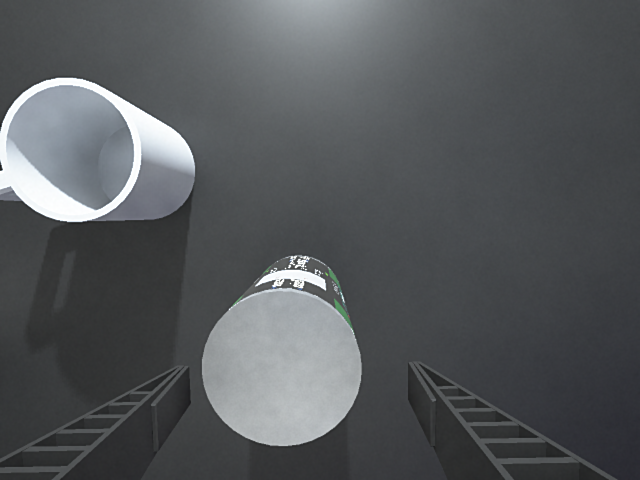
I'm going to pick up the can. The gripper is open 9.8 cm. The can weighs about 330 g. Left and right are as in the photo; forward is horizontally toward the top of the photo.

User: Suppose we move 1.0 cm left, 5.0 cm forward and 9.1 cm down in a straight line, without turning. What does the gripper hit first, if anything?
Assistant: Nothing
